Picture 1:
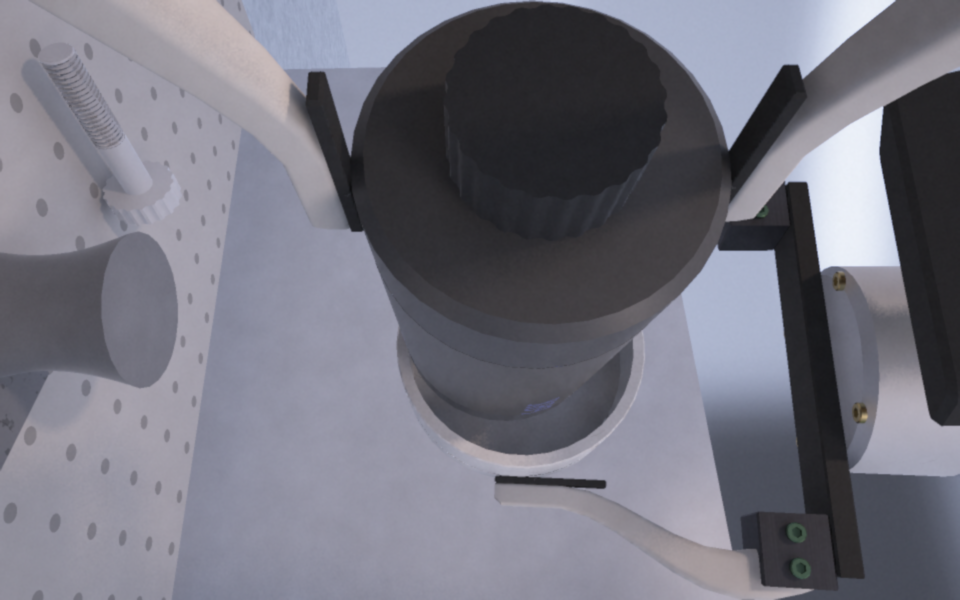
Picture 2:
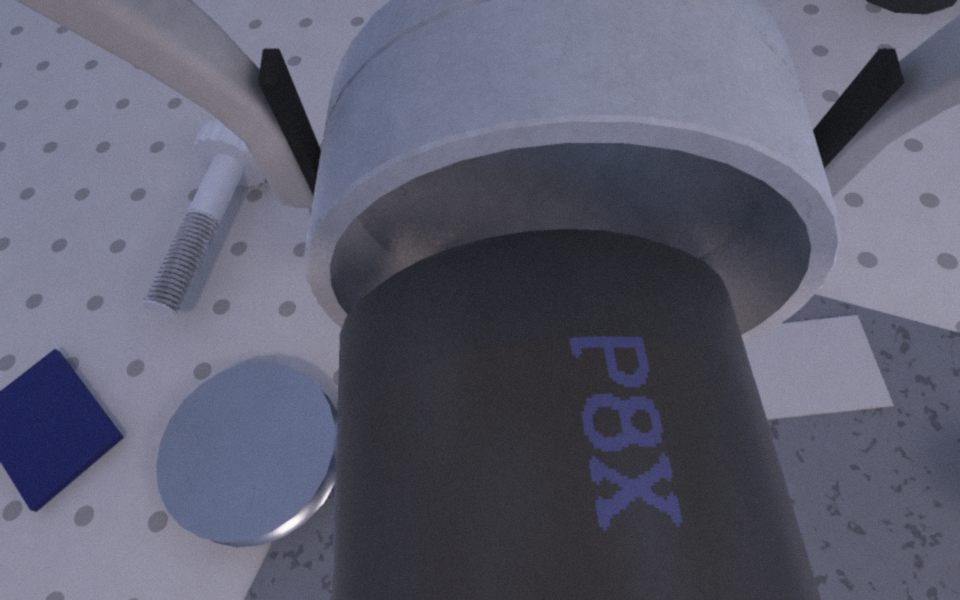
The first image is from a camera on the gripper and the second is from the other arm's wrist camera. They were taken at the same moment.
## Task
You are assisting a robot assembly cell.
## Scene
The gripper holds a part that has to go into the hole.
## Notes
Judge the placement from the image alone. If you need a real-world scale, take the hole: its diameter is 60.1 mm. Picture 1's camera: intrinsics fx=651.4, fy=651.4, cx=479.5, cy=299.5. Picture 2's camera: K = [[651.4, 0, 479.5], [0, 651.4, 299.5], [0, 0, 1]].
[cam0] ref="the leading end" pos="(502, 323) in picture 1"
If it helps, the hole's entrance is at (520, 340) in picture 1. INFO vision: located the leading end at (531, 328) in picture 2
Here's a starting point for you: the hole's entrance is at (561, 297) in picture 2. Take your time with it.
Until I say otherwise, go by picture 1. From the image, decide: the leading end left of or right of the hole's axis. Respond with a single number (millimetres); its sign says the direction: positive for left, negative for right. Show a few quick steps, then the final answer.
Leading end at (502, 323), hole at (520, 340)
Gap along the axis ≈ 2.3 mm
Pushed straight in, it lands at (502, 326)
Its miss has a component of 20.8 px left
Scale that way ≈ 3.74 px/mm
Offset = 20.8 / 3.74 = 5.6 mm
Answer: 5.6
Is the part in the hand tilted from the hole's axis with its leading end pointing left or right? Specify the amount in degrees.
left, 2 deg
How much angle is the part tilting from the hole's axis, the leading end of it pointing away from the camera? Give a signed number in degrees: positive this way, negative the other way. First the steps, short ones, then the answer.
If it were straight, the part would be seen about 20° from end-on
It's seen about 15° from end-on
Its back end leans 20 - 15 = 5° closer to the camera, so its leading end points farther from the camera
Answer: 5
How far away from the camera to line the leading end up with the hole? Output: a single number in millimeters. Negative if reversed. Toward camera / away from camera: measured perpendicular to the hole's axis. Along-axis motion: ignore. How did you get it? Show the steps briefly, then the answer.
Picture 1: leading end at (502, 323), hole at (520, 340)
Picture 2: leading end at (531, 328), hole at (561, 297)
Let g be the gap along the axis, d the offset away from picture 1's camera, and s the offset to the right in picture 1
s ≈ -5.5 mm
In picture 1 it looks 3.3 mm out along the axis: 0.32 g + 0.95 d + 0.05 s = 3.3
In picture 2 it looks 4.1 mm out along the axis: 0.88 g - 0.12 d - 0.45 s = 4.1
Solving: g = 2.3 mm, d = 3.0 mm
Answer: -3.0
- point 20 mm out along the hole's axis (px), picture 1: (527, 314)
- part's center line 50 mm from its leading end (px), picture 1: (518, 258)
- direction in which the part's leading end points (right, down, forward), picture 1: [-0.03, 0.29, 0.96]
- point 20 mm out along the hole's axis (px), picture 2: (569, 447)
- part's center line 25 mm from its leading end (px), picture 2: (555, 517)
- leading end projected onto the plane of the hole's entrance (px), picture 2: (530, 314)
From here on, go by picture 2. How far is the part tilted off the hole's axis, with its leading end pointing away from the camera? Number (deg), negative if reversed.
0
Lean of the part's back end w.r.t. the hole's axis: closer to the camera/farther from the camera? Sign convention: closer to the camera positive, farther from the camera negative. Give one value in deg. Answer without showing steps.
0
